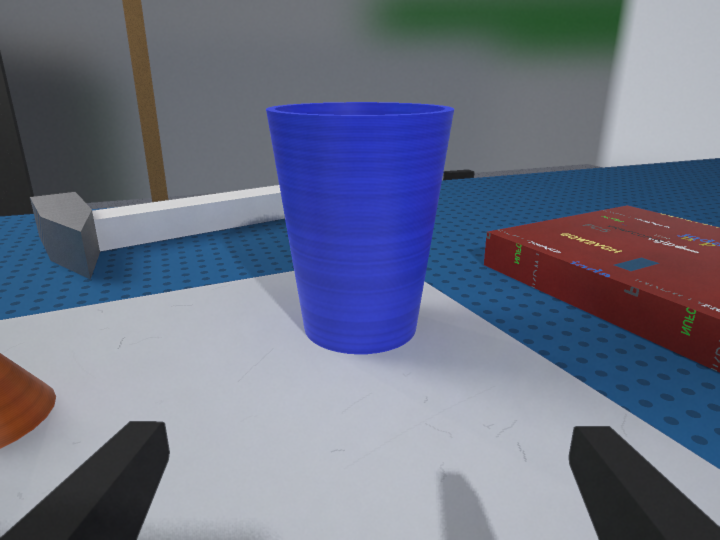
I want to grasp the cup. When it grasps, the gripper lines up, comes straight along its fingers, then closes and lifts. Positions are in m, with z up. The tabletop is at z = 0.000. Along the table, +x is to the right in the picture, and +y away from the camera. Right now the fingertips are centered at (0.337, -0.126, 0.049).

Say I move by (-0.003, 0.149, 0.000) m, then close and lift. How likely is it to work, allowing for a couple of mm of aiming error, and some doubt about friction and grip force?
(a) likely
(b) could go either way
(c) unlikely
a

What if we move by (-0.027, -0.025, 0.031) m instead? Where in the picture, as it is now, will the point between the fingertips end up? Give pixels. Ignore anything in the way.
(168, 374)

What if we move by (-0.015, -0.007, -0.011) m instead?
(290, 510)

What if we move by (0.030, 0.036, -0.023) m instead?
(474, 419)

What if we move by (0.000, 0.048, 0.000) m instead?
(365, 326)
